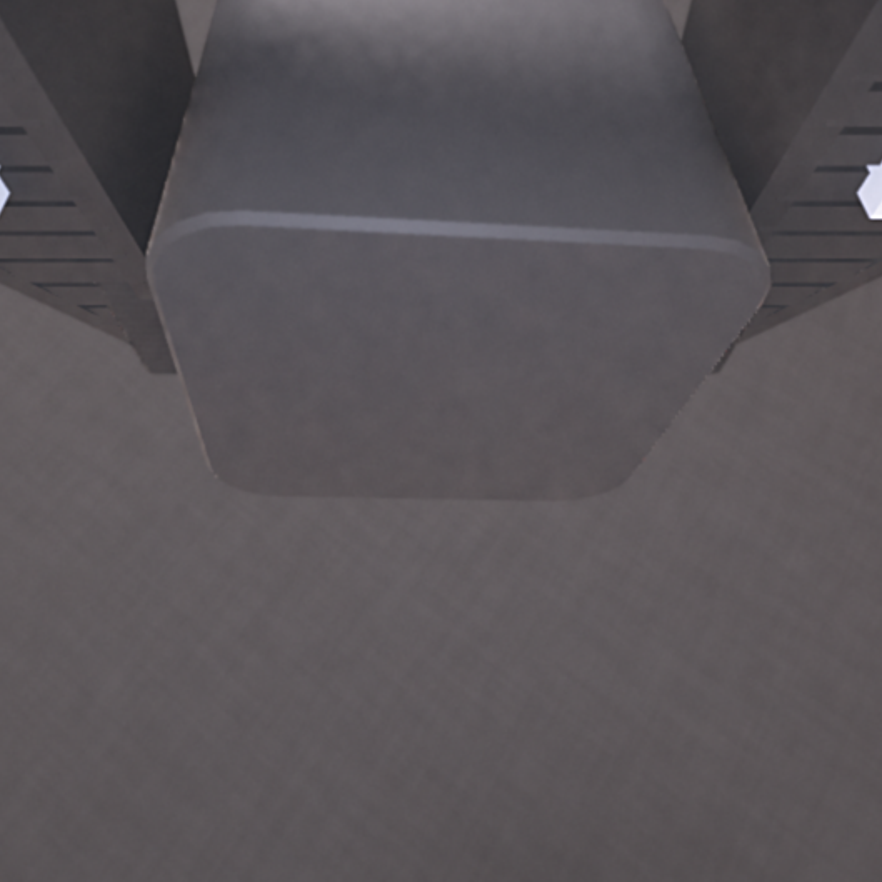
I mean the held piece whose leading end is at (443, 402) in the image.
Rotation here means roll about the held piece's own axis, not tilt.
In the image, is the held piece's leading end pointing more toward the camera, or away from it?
Toward
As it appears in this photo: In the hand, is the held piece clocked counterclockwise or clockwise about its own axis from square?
Clockwise
